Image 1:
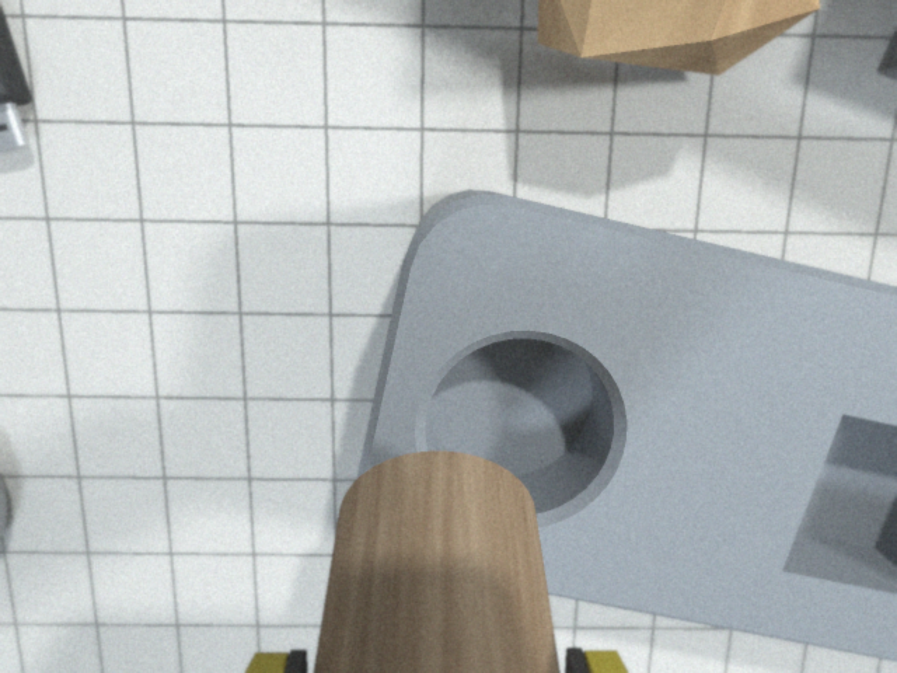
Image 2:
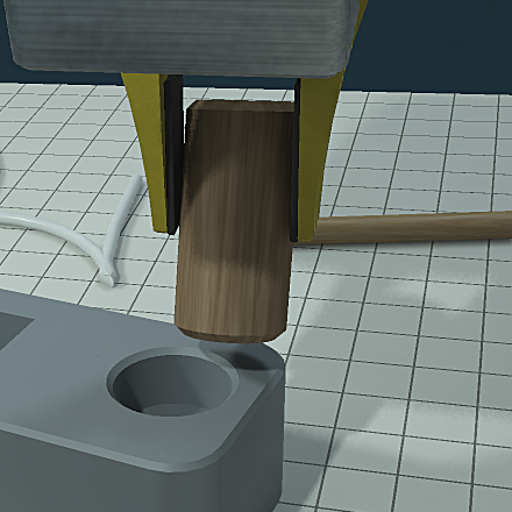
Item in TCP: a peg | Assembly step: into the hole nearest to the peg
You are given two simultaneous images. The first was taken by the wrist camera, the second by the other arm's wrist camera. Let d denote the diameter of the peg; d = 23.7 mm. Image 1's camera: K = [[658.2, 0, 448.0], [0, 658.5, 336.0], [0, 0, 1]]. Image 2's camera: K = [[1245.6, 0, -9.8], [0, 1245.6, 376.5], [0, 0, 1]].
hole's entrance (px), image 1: (521, 434)
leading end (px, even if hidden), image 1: (437, 509)
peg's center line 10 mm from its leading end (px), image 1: (437, 580)
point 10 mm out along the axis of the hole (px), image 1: (531, 465)
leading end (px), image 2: (229, 334)
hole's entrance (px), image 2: (172, 380)
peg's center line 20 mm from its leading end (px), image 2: (235, 241)
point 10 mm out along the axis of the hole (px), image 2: (170, 340)
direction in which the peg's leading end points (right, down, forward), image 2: [-0.02, 0.98, 0.22]
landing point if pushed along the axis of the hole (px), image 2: (228, 369)
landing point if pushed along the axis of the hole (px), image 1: (437, 478)
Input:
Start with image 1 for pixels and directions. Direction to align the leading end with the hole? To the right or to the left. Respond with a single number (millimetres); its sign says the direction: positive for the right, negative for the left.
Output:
12.0
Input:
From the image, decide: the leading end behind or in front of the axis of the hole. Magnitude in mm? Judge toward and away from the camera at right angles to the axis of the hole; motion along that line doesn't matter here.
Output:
behind, 4.6 mm
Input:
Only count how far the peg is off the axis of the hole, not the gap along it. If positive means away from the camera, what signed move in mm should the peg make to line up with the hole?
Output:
-4.6 mm
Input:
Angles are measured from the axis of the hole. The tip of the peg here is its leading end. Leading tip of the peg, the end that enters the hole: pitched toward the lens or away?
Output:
Toward the lens
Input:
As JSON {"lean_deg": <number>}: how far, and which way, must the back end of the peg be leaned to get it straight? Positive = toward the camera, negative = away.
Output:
{"lean_deg": 20}
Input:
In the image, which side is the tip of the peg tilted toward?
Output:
Right
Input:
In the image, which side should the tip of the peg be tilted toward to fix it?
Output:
Left
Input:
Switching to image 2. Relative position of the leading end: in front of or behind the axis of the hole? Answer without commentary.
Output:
behind
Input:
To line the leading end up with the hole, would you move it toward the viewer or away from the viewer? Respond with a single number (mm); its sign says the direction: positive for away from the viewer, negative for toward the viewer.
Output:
-4.0
